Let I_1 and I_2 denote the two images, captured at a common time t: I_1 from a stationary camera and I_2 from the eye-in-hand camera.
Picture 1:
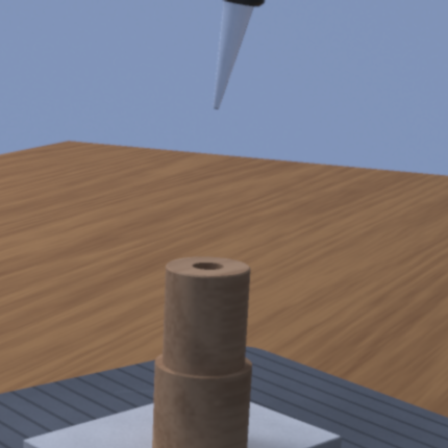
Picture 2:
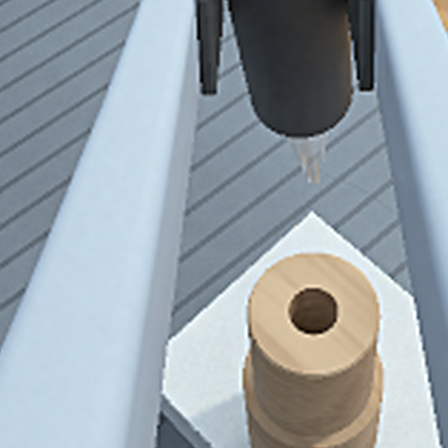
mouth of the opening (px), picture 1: (207, 266)
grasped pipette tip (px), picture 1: (215, 108)
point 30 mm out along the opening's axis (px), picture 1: (213, 151)
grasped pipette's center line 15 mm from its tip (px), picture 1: (229, 48)
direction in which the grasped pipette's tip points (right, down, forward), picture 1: [-0.16, 0.90, 0.40]
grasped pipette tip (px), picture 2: (314, 179)
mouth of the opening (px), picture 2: (313, 311)
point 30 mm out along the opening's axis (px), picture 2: (314, 218)
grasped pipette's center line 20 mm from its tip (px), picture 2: (305, 116)
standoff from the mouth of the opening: 40.7 mm
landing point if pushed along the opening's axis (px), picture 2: (313, 311)
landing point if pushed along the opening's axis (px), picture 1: (208, 266)
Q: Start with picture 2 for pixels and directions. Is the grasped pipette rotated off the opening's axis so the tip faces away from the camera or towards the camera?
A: away
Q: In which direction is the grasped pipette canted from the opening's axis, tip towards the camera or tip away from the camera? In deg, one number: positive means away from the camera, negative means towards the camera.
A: +10
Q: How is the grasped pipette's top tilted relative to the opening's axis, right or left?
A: left
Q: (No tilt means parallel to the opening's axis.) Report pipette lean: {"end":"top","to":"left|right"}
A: {"end":"top","to":"left"}
